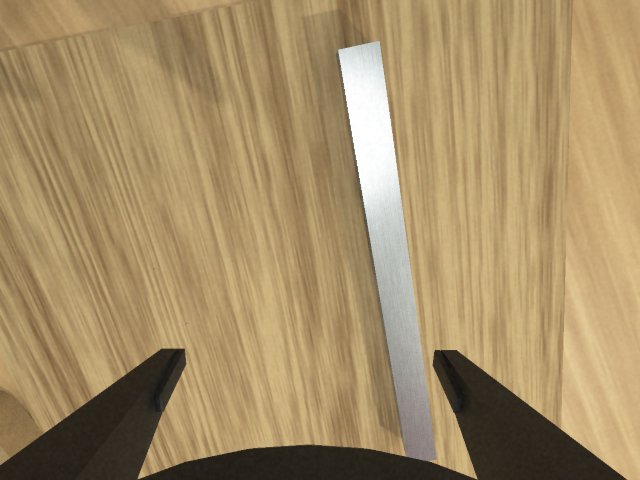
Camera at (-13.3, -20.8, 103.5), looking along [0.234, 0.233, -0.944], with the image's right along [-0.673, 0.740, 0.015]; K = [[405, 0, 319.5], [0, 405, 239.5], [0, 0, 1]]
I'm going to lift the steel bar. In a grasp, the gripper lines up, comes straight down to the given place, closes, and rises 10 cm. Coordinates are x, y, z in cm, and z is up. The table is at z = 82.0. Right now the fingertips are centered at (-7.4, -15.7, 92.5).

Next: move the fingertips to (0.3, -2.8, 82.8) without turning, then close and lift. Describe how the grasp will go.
A finger catches its edge, and pushes it aside.

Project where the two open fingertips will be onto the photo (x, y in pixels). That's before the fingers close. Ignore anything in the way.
(319, 451) and (438, 452)

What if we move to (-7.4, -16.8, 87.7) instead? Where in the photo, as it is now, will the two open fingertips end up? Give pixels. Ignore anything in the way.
(198, 274) and (384, 275)

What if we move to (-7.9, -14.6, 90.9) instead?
(231, 339) and (451, 341)

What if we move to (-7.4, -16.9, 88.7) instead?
(190, 282) and (387, 284)

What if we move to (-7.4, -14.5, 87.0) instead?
(243, 298) and (417, 299)

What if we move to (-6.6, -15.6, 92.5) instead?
(174, 372) and (417, 373)

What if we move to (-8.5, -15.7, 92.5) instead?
(207, 332) and (459, 334)

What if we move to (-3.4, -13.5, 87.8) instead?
(204, 377) and (374, 378)
